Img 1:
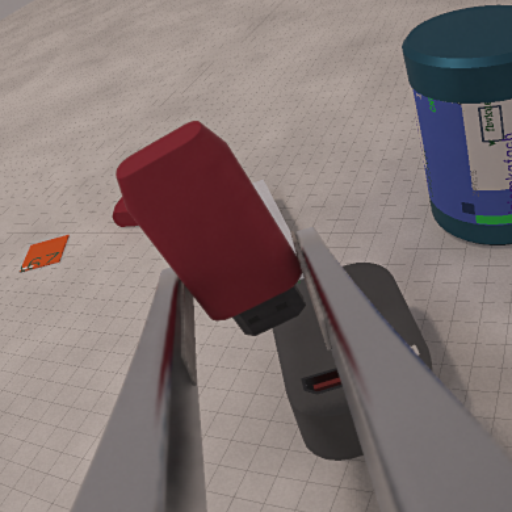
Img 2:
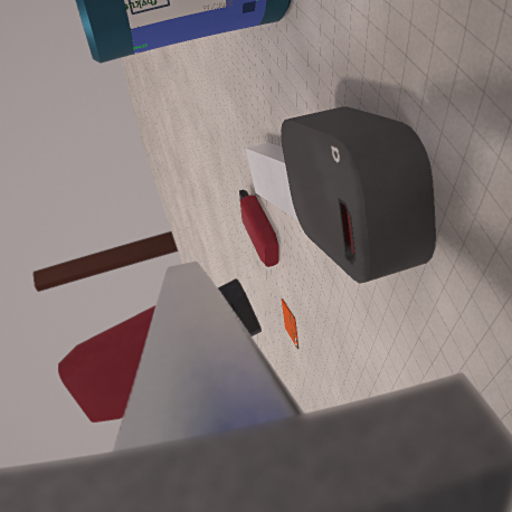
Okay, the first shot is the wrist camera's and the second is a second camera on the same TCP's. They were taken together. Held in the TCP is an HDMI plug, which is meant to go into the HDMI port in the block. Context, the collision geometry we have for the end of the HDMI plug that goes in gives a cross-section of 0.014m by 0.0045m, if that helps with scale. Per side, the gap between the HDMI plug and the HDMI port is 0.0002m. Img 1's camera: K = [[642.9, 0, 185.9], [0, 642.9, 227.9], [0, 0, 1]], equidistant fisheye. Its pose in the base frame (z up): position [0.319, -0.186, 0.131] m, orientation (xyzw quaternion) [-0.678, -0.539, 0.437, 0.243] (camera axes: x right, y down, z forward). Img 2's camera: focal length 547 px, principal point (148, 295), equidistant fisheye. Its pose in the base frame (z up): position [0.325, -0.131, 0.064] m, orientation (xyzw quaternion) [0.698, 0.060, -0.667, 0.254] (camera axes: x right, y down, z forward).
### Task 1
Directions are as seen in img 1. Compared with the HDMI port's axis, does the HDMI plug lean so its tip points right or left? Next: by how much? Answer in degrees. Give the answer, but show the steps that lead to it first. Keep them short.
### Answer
Tip at (275, 319)
30 mm back along its center line: (201, 213)
If it were straight, that would be at (232, 198)
The difference has a component of 34.0 px left
At about 5.58 px/mm, that's 34.0 / 5.58 = 6.1 mm
Its back end leans asin(6.1 / 30) = 12° that way, so its tip points right
So: right, 12 deg
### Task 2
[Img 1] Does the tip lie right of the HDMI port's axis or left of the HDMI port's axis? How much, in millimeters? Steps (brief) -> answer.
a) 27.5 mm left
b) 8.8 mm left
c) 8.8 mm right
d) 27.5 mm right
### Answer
Tip at (275, 319), HDMI port at (335, 378)
Gap along the axis ≈ 27.3 mm
Pushed straight in, it lands at (304, 403)
Its miss has a component of 37.6 px left
Scale that way ≈ 4.28 px/mm
Offset = 37.6 / 4.28 = 8.8 mm
So: b
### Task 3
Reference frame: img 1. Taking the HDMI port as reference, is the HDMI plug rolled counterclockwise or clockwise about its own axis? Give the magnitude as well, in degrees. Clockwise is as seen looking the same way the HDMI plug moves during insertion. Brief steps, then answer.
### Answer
Across its tip, its midline runs from (245, 334) to (306, 304)
Matched to the HDMI port, that would run from (245, 334) to (306, 304)
So it's rolled about 0°
So: 0 deg
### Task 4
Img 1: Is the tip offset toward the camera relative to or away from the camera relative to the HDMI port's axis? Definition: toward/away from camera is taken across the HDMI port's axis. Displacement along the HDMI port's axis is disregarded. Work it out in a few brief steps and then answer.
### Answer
Img 1: tip at (275, 319), HDMI port at (335, 378)
Img 2: tip at (251, 306), HDMI port at (347, 233)
Let g be the gap along the axis, d the offset away from img 1's camera, and s the offset to the right in img 1
s ≈ -8.8 mm
In img 1 it looks 14.9 mm out along the axis: 0.68 g + 0.73 d + 0.03 s = 14.9
In img 2 it looks 25.3 mm out along the axis: 0.94 g + 0.32 d - 0.14 s = 25.3
Solving: g = 27.1 mm, d = -4.5 mm
So: toward
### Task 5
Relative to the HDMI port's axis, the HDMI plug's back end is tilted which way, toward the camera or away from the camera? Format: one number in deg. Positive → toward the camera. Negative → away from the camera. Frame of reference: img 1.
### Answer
1
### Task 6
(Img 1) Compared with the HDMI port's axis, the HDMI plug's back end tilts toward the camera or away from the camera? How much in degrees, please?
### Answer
toward, 1 deg
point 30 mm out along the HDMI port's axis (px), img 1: (308, 283)
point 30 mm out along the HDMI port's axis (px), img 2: (227, 267)
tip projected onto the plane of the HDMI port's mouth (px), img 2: (359, 274)
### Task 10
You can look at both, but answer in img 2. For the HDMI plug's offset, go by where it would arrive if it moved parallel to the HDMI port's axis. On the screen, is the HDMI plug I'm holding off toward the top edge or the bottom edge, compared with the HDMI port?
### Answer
bottom
